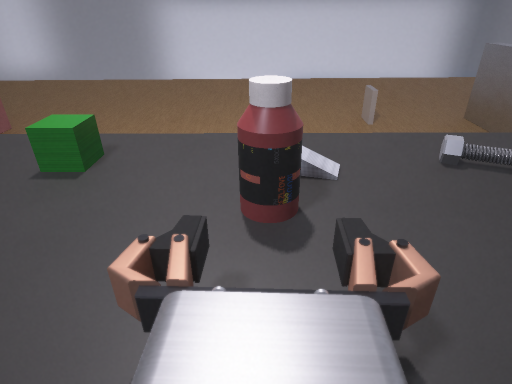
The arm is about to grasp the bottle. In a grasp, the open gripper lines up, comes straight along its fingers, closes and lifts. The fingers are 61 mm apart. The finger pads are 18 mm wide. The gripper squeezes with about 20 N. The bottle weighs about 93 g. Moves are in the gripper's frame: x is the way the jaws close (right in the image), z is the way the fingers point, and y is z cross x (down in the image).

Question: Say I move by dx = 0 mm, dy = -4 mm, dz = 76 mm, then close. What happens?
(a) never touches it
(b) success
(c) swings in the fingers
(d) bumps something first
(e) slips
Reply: e

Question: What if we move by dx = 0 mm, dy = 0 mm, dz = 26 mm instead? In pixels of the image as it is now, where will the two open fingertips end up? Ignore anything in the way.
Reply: (216, 204) and (326, 205)

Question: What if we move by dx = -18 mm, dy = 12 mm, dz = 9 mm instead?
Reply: (179, 239) and (294, 242)

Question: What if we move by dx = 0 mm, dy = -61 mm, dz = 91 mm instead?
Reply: (224, 69) and (320, 69)

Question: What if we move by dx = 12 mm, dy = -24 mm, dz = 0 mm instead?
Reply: (231, 188) and (368, 189)

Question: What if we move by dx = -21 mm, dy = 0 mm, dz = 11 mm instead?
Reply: (171, 217) and (288, 219)
